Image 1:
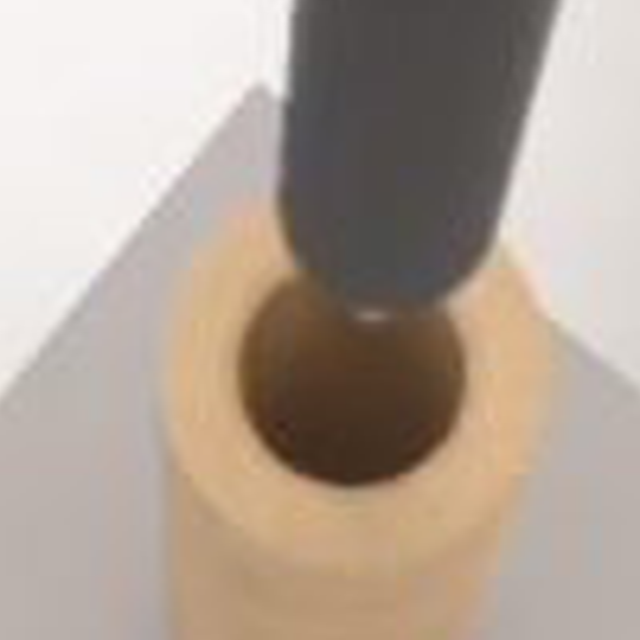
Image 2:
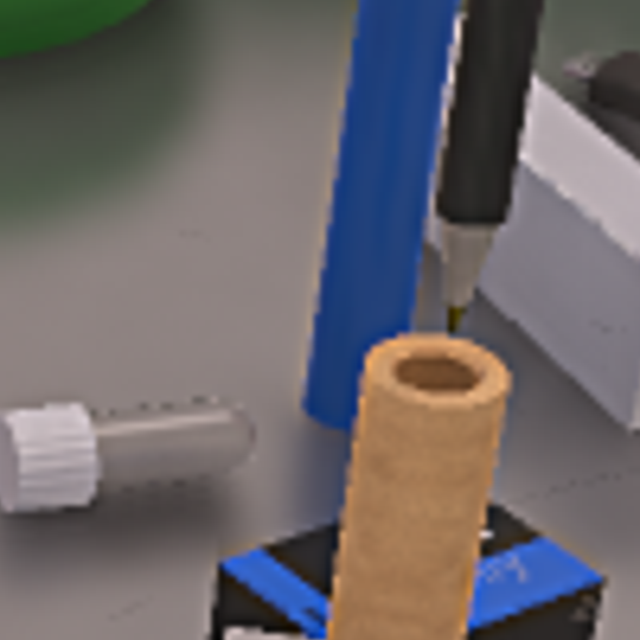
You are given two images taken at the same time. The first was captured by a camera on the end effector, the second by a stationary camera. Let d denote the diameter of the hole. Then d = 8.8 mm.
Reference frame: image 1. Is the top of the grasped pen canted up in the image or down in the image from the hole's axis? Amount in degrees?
0 degrees

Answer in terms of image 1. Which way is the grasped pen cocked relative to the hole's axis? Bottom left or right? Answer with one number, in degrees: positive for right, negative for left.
0

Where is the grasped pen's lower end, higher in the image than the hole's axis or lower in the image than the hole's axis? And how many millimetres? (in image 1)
1 mm higher

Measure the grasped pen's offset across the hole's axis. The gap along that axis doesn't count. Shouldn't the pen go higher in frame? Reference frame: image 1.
No
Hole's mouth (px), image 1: (353,369)
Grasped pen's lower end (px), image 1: (369,314)
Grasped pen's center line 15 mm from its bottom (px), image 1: (391,186)
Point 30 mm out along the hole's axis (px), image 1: (396,104)
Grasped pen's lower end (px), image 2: (452,331)
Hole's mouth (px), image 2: (437,370)
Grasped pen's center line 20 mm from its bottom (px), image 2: (480,151)
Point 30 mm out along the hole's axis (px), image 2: (480,99)
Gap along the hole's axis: 5 mm
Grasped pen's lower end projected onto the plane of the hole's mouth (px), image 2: (446,370)
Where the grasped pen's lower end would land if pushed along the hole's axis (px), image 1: (363,347)
